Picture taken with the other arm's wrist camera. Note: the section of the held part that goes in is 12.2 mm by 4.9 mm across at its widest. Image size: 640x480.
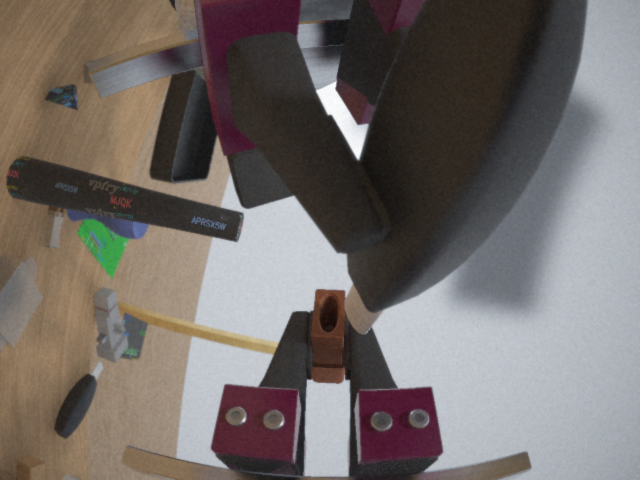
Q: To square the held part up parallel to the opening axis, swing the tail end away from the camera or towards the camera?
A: away
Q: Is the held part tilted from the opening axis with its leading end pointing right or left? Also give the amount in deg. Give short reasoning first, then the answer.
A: Leading end at (355, 316)
50 mm back along its center line: (426, 192)
If it were straight, that would be at (371, 163)
The difference has a component of 51.9 px right
At about 5.9 px/mm, that's 51.9 / 5.9 = 8.8 mm
Its tail end leans asin(8.8 / 50) = 10° that way, so its leading end points left
Answer: 10° left
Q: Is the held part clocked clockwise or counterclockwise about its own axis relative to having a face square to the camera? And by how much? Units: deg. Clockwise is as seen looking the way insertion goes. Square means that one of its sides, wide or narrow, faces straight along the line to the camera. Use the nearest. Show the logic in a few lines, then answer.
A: Across its leading end, its midline runs from (347, 299) to (363, 333)
Square to the camera, that would run from (338, 306) to (372, 326)
So it's rolled about 36° clockwise
Answer: 36° clockwise
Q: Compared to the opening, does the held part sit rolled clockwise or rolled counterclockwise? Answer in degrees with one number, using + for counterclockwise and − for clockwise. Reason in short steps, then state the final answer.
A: Across its leading end, its midline runs from (347, 299) to (363, 333)
Matched to the opening, that would run from (355, 299) to (354, 334)
So it's rolled about 27° counterclockwise
Answer: 27
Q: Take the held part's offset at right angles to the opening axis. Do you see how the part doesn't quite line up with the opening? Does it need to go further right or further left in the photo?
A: It needs to go further left.
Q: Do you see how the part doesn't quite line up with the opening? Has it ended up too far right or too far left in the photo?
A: It's ended up too far right.
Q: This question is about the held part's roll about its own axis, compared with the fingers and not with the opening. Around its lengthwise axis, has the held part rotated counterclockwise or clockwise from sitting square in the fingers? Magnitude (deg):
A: 1° clockwise
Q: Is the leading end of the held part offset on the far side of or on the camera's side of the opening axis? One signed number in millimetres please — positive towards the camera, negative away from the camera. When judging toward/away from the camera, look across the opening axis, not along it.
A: 2.8
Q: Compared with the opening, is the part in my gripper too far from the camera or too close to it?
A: It's too close to the camera.
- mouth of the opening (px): (329, 312)
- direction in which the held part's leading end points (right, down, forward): [-0.14, 0.59, 0.80]
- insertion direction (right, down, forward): [0.02, 0.70, 0.71]
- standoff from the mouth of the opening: 3.1 mm
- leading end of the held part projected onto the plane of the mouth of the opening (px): (354, 321)
